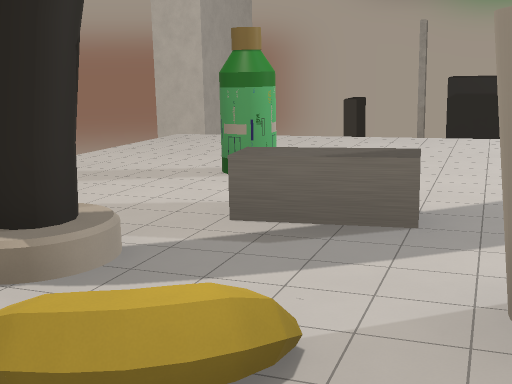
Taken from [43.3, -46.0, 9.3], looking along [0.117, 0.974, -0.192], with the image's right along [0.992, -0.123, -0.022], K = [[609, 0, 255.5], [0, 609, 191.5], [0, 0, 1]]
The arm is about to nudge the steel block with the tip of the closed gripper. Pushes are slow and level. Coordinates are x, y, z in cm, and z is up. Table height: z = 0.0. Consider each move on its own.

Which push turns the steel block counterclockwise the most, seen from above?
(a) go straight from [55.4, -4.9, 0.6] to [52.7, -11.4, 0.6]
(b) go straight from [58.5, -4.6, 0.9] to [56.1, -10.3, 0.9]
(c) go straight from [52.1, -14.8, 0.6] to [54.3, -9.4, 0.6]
(c)

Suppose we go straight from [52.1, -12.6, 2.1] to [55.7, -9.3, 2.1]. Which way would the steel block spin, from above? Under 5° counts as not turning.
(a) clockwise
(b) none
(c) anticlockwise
c

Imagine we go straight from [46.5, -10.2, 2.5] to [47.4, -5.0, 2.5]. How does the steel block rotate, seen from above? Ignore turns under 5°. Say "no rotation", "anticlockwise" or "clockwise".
clockwise

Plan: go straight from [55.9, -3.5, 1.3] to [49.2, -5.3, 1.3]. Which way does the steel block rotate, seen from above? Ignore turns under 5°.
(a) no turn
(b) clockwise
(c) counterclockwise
c

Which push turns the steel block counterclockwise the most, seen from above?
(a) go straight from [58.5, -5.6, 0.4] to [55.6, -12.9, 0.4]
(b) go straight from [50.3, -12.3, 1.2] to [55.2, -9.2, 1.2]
(b)

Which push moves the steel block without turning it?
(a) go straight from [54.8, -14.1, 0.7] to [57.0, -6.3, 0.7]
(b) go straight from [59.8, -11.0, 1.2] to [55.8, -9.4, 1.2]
(b)
